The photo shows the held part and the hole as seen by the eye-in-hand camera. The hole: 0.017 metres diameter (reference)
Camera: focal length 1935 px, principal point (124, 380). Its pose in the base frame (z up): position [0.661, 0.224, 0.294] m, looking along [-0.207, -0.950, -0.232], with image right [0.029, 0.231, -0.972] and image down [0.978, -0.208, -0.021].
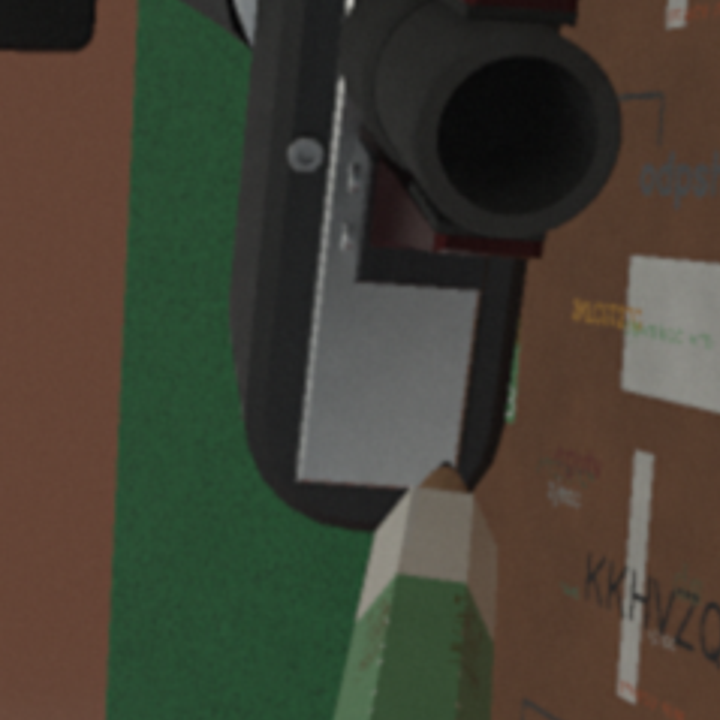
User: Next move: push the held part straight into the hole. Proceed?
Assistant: Not yet. Tilt the held part's back end 10.9° right and 3.0° toward the bottom of the picture, pivoting on its leading end. Move the held part 10 mm right and 27 mm toward the top of the picture. Then guide it straight in.
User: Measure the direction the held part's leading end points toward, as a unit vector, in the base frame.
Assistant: [-0.43, -0.80, -0.41]
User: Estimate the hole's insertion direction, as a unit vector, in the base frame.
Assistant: [-0.49, -0.84, -0.22]
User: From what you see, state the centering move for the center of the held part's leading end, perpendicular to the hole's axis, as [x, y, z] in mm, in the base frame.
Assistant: [-22.8, 15.4, -7.6]
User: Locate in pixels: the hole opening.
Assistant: (517, 136)
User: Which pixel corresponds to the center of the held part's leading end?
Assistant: (446, 465)
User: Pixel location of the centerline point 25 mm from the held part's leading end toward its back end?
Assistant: (435, 552)
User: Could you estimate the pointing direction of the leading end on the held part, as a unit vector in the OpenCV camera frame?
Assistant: [0.20, -0.25, 0.95]
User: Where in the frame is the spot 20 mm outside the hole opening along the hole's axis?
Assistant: (556, 174)
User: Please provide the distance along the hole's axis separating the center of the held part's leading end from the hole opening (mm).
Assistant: 28 mm
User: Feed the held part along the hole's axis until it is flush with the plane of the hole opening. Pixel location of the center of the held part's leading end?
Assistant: (408, 378)
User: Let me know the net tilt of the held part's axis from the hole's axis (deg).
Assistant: 11.3°
